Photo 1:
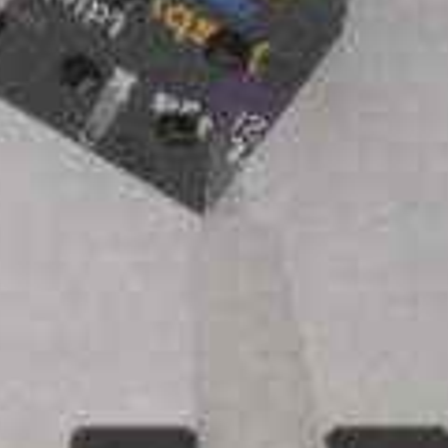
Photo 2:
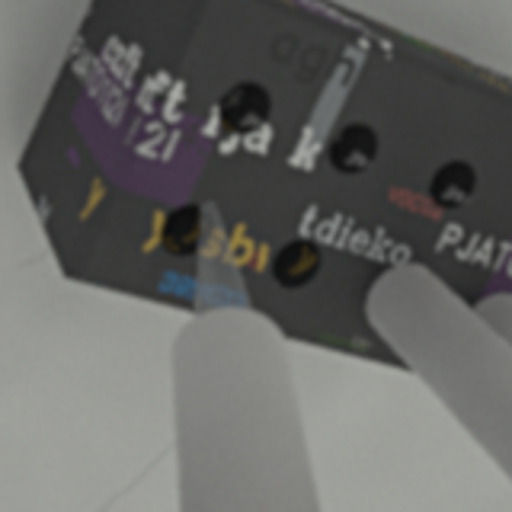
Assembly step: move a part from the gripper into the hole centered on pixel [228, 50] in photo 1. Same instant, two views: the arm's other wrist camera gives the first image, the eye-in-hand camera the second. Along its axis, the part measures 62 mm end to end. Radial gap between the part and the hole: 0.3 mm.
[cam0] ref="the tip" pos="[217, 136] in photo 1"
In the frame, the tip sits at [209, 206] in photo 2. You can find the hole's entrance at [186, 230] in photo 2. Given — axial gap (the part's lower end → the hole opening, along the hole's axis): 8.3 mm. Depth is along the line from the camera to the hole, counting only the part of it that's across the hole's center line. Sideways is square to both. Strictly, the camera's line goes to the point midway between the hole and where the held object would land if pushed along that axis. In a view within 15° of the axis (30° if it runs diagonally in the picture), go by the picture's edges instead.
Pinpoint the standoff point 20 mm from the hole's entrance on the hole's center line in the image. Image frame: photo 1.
[190, 145]
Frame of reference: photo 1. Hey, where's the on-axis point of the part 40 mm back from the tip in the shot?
[255, 411]
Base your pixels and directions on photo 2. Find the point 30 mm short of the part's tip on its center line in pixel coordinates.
[239, 431]
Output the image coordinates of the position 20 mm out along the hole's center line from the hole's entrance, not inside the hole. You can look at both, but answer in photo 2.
[257, 332]
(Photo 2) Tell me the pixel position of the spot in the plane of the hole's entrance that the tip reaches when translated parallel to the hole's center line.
[182, 171]
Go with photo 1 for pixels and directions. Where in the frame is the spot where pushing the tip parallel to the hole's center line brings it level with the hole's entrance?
[230, 98]
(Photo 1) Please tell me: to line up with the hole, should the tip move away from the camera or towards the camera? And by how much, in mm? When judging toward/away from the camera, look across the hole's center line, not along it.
Towards, 7 mm
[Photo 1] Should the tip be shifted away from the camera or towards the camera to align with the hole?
Towards
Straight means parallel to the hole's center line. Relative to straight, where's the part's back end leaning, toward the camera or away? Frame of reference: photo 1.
It's leaning toward the camera.
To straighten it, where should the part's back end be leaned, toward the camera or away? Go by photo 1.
It should be leaned away from the camera.
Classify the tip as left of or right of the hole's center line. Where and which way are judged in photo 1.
Right
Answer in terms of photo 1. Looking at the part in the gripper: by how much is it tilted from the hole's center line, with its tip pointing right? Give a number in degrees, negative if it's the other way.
-14
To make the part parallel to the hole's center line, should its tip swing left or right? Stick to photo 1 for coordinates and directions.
Right
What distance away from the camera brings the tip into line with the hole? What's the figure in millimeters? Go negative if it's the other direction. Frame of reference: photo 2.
6
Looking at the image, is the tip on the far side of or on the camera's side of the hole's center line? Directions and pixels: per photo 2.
Camera's side
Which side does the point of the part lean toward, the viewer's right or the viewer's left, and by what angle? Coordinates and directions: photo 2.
The viewer's right, 17°
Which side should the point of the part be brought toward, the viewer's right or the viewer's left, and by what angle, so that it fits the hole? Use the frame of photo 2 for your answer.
The viewer's left, 17°
